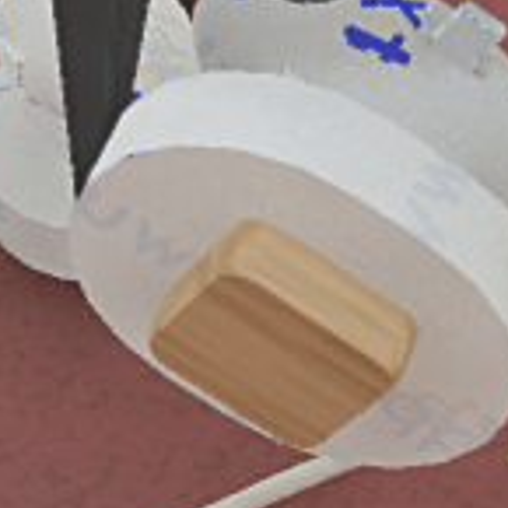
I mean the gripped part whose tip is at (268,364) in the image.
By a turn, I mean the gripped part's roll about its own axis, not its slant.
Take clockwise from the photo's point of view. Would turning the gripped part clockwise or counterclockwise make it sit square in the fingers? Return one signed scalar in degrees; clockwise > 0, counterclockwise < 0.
-31
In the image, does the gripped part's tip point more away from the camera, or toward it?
Toward
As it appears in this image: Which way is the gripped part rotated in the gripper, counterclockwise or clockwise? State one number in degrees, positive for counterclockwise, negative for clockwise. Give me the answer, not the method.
-31
